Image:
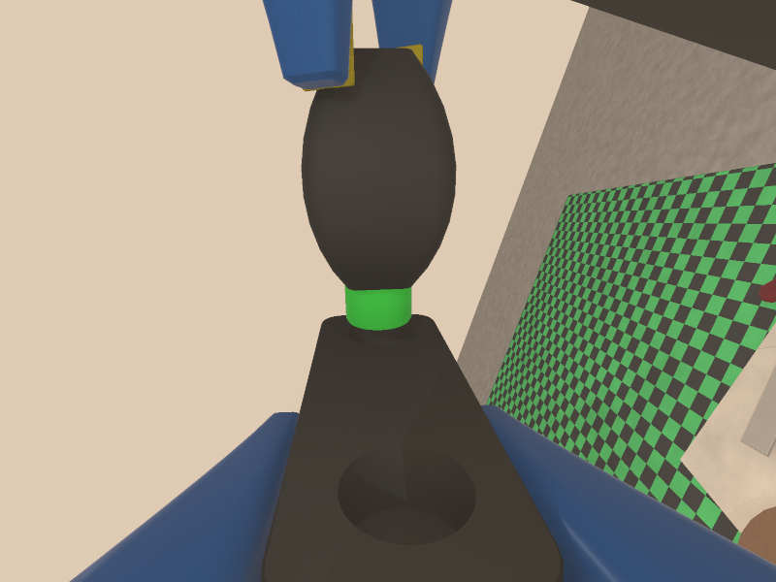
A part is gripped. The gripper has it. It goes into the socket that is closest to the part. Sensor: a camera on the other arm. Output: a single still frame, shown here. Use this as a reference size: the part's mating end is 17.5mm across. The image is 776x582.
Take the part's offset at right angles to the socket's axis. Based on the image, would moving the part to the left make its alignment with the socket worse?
Yes
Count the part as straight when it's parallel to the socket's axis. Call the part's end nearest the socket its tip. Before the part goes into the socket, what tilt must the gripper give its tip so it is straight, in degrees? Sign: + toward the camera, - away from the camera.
+3°
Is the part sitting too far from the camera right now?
Yes
